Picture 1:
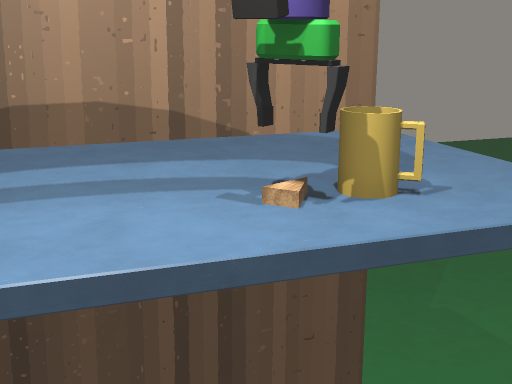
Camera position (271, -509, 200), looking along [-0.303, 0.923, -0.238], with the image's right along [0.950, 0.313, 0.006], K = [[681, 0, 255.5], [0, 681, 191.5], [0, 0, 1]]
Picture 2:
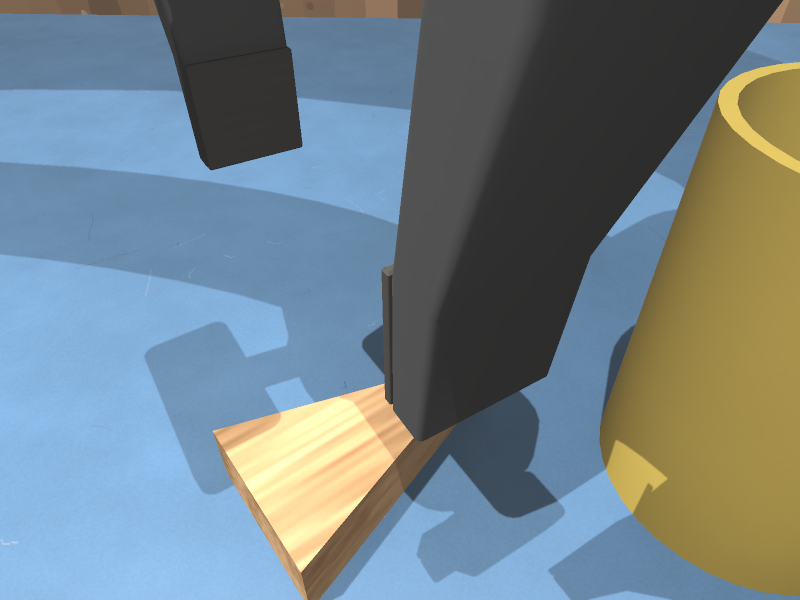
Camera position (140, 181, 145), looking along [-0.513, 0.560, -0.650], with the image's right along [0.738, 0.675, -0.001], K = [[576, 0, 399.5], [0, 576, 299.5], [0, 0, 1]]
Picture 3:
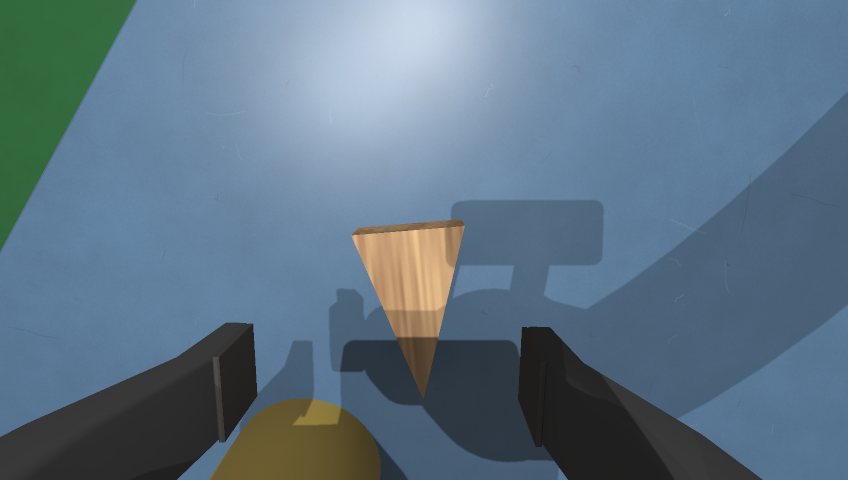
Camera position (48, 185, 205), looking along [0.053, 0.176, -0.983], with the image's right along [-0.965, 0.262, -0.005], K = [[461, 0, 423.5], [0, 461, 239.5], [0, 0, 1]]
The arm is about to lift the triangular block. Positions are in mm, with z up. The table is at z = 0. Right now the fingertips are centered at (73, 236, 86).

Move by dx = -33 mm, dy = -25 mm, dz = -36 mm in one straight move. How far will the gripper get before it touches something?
All the way

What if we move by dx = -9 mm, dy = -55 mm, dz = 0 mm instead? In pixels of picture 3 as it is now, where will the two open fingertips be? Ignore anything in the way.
(217, 158) and (503, 161)

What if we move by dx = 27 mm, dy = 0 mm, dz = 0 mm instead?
(164, 383) and (425, 386)

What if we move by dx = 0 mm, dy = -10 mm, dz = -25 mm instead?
(273, 298) and (497, 301)
